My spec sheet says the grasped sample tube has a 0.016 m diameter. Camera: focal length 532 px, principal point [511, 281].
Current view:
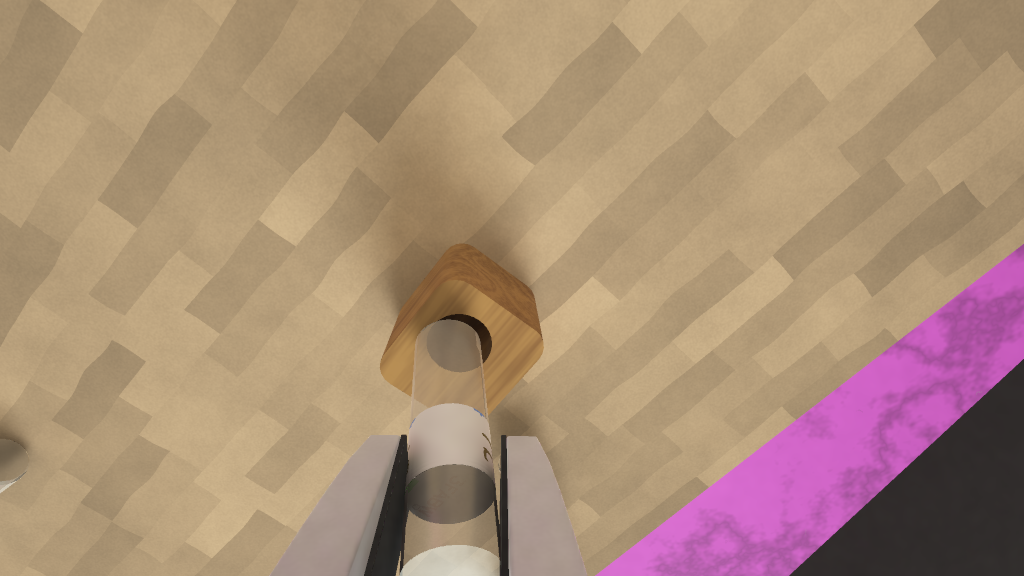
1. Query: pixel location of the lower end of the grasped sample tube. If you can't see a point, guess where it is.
[448, 343]
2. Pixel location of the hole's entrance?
[459, 343]
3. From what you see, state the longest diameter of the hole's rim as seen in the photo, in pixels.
65 px
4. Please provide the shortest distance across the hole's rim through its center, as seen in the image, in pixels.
58 px
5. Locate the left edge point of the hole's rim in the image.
[426, 339]
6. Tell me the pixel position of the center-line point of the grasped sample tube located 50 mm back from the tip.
[451, 525]
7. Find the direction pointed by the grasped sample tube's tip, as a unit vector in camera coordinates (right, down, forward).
[-0.11, -0.51, 0.85]
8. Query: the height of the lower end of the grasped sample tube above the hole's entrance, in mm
2 mm
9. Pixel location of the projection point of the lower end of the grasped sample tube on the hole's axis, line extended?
[458, 348]
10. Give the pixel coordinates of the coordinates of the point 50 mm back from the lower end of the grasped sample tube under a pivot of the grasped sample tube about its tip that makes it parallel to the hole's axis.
[424, 489]
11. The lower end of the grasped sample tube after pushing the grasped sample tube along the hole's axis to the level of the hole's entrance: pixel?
[448, 339]
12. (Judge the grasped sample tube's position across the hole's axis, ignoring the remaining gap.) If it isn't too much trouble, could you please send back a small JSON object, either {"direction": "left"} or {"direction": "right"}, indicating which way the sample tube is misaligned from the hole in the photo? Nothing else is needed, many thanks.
{"direction": "left"}
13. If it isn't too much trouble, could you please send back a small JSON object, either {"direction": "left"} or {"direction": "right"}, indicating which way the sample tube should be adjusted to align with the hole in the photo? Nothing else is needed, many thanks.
{"direction": "right"}
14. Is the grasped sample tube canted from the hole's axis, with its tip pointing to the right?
no
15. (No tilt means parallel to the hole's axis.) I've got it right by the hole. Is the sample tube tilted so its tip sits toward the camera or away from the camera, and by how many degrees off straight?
Tip toward the camera, 9°
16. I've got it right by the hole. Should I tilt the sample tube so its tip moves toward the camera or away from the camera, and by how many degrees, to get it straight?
Tip away from the camera, 9°
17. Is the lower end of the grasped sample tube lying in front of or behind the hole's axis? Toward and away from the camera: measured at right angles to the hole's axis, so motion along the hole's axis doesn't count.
in front
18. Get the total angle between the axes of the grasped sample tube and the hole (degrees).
11°
